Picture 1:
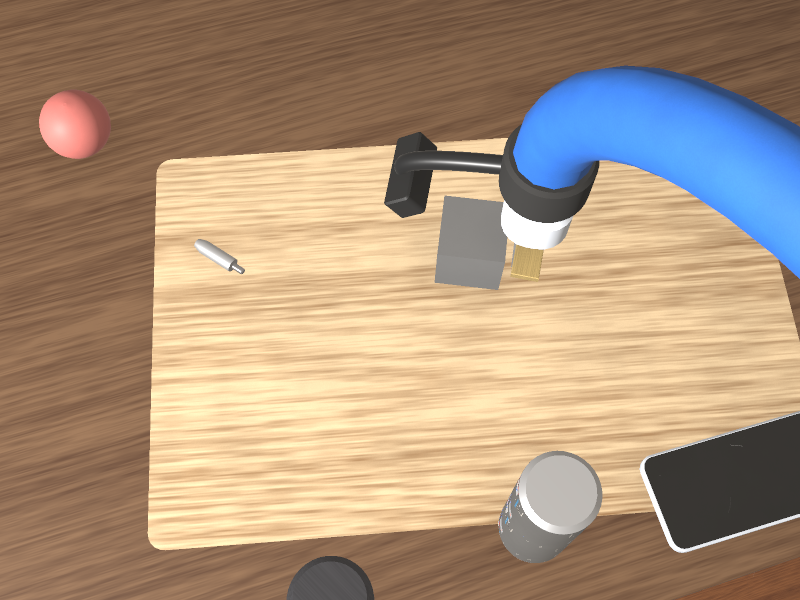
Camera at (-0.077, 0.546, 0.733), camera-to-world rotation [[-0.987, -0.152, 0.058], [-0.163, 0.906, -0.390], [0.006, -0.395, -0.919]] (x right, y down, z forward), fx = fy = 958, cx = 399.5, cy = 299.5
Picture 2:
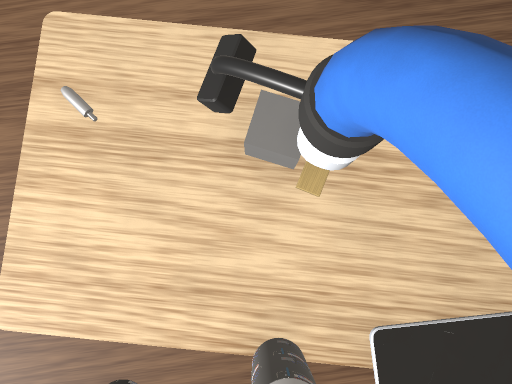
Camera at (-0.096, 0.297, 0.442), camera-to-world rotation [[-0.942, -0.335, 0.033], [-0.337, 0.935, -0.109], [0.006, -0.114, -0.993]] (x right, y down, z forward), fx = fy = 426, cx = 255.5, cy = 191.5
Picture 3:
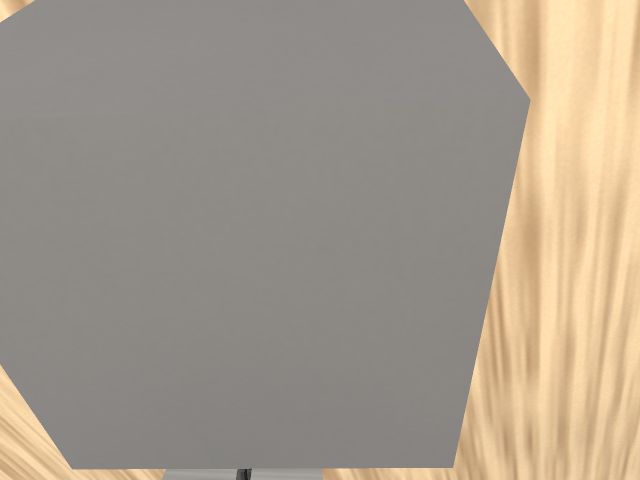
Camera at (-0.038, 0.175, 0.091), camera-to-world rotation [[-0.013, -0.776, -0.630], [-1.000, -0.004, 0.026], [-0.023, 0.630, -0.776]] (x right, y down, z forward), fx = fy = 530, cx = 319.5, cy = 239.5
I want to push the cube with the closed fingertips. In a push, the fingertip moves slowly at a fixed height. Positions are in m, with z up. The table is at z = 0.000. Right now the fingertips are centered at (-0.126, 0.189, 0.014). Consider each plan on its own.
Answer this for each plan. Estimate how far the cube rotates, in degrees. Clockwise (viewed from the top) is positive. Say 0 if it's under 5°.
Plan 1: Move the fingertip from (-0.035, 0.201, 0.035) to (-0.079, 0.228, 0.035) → -38
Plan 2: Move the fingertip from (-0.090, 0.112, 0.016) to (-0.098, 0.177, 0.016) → 19
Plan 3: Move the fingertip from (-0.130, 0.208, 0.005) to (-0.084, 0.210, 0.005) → 33
